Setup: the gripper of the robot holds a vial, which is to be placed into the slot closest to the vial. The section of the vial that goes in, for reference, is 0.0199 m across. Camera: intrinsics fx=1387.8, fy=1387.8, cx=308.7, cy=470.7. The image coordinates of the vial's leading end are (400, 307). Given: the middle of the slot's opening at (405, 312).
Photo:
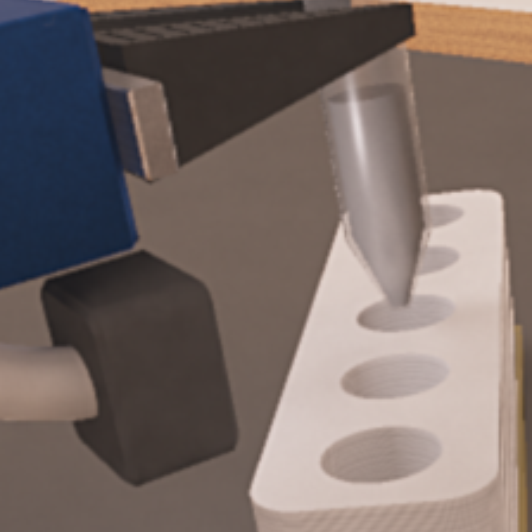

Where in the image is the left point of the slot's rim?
(356, 319)
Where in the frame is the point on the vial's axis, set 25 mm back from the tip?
(383, 203)
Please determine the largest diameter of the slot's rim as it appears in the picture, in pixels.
100
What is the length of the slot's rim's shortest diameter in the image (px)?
36
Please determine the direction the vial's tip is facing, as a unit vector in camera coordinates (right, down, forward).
[0.18, 0.89, 0.42]
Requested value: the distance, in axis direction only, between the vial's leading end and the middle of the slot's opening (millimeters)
1.7
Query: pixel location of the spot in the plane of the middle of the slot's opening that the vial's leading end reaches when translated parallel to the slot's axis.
(401, 314)
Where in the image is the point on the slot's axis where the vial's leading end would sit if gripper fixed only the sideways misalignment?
(404, 305)
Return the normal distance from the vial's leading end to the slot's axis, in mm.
1.2
